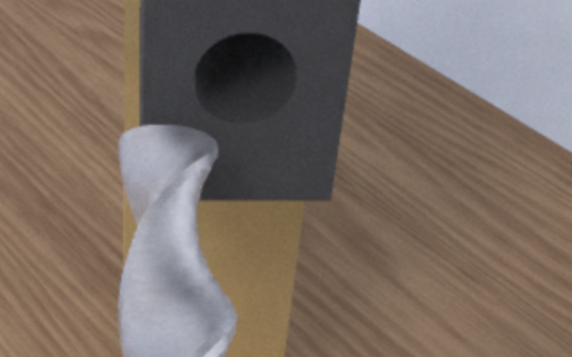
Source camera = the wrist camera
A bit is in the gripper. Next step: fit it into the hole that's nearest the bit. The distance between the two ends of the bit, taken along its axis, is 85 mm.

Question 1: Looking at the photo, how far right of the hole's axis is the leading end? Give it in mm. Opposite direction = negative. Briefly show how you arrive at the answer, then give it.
Leading end at (168,143), hole at (245,79)
Gap along the axis ≈ 4.5 mm
Pushed straight in, it lands at (167,121)
Its miss has a component of 81.6 px left
Scale that way ≈ 8.85 px/mm
Offset = 81.6 / 8.85 = 9.2 mm
So: -9.2

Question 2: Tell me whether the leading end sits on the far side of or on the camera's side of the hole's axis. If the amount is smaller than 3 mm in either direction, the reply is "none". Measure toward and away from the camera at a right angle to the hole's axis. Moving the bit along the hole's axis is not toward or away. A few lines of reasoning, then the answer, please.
Leading end at (168,143), hole at (245,79)
Gap along the axis ≈ 4.5 mm
Pushed straight in, it lands at (167,121)
Its miss has a component of 32.9 px away from the camera
Scale that way ≈ 7.64 px/mm
Offset = 32.9 / 7.64 = 4.3 mm
So: far side
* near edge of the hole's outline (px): (241,33)
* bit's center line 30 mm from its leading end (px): (177,322)
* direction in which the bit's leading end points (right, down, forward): [0.00, -0.68, 0.73]
